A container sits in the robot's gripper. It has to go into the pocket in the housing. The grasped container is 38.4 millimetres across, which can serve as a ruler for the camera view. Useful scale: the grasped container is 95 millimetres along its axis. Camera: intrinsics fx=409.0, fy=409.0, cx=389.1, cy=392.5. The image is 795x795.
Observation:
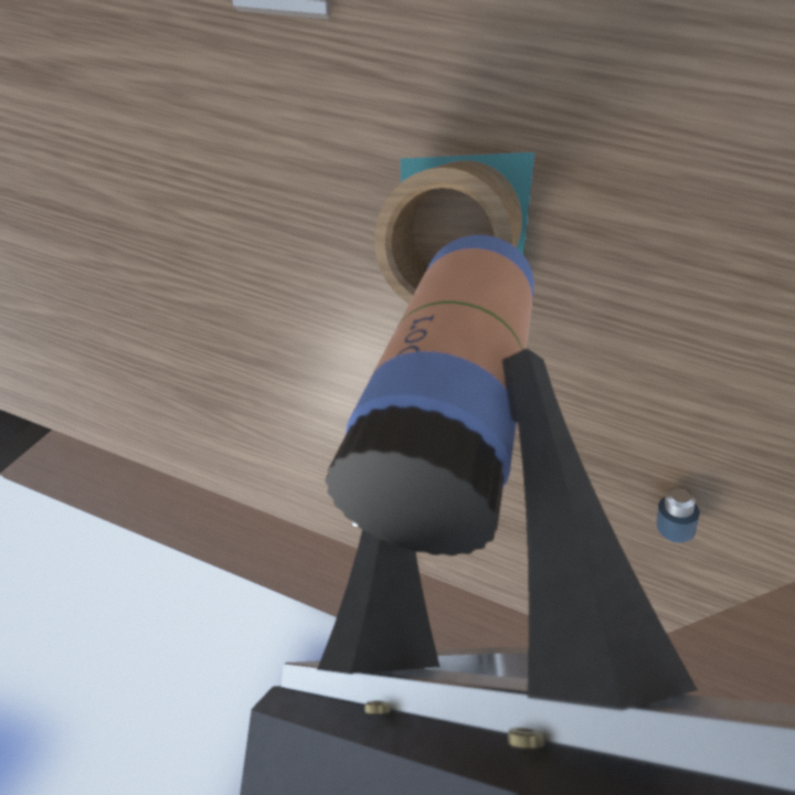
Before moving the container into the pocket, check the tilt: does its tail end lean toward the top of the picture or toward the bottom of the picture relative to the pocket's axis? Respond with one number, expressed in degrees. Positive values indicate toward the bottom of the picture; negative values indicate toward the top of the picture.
+11

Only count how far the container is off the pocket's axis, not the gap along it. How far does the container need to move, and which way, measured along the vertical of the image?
10.6 mm toward the top

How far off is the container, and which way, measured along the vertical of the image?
10.6 mm toward the bottom

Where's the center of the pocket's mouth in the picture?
[439, 247]

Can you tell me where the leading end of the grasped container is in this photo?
[478, 285]

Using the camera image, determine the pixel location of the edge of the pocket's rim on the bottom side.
[436, 298]

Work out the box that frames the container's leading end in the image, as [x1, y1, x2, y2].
[432, 238, 528, 325]

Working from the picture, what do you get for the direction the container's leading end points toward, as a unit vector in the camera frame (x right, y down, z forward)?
[0.30, -0.67, 0.68]

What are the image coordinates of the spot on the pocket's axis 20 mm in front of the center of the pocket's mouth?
[425, 261]

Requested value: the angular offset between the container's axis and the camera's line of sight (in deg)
29

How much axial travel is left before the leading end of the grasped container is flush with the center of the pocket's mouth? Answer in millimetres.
5.9 mm

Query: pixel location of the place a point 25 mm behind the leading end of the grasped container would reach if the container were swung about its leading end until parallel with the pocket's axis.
[465, 309]

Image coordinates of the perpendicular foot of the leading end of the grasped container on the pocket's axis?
[435, 251]

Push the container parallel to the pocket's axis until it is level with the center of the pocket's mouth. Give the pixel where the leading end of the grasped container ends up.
[481, 280]

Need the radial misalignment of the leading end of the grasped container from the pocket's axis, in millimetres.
19.8
